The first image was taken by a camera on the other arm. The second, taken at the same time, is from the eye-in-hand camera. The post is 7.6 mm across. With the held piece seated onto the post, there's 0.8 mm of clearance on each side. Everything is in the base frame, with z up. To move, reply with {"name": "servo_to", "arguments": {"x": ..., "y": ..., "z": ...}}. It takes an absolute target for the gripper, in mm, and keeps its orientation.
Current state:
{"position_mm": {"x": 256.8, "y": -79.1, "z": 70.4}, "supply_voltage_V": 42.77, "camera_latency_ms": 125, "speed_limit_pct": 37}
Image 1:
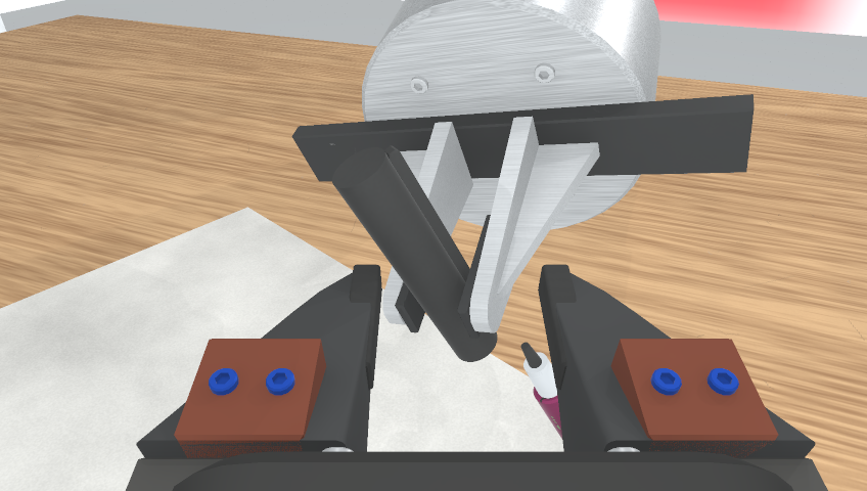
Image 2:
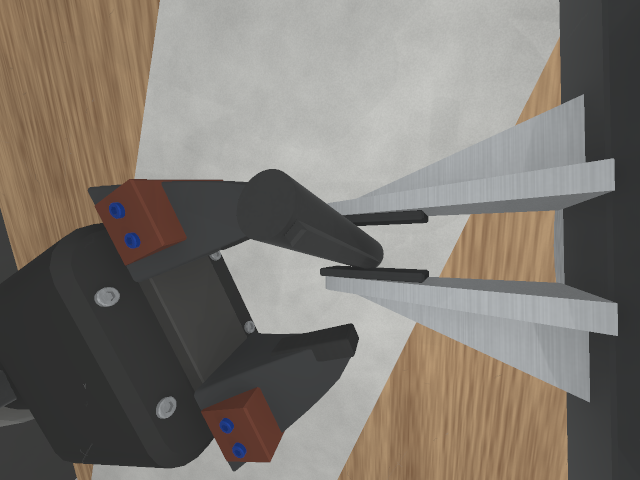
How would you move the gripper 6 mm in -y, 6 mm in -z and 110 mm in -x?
{"name": "servo_to", "arguments": {"x": 146.8, "y": -85.1, "z": 64.4}}
